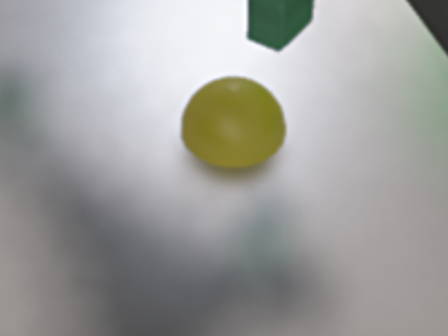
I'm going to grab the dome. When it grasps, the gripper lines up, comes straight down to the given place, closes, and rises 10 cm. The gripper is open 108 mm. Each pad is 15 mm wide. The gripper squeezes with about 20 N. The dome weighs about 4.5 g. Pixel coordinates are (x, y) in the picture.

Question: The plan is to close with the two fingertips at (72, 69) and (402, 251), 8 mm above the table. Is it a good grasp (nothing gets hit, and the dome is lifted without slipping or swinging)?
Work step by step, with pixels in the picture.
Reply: Way in: clear.
The fingers overlap it by 5 mm from their tips.
They meet a corner or a slope.
That's too steep for friction to hold.
Answer: No.
